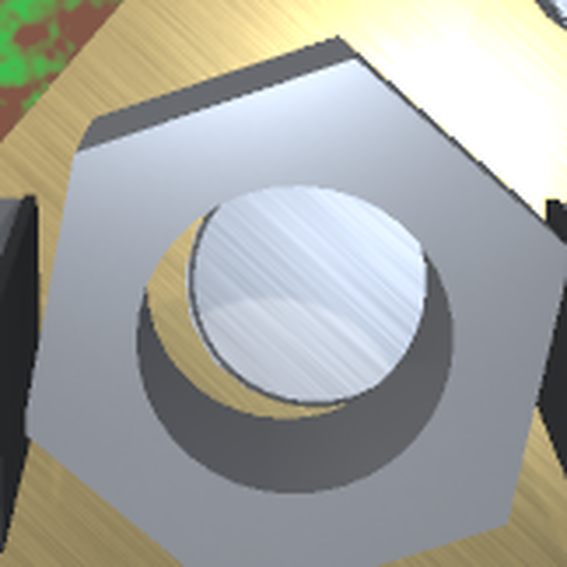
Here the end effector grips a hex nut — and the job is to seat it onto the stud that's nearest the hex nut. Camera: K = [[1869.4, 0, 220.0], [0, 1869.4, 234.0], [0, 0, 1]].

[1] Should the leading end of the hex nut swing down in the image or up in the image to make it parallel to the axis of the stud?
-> down
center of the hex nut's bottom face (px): (286, 284)
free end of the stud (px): (313, 281)
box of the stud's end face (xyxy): [194, 161, 434, 400]
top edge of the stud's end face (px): (314, 160)
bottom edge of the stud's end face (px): (313, 401)
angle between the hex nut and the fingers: 6°
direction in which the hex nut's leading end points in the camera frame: [0.00, -0.19, 0.98]
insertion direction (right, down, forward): [0.12, -0.05, 0.99]
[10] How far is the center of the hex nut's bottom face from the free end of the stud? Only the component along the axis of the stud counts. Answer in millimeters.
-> Can't tell exactly when looking along the axis: about 2 to 20 mm. A side view would help.
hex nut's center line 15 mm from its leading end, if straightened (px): (269, 298)
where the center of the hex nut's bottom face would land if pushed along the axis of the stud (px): (291, 280)
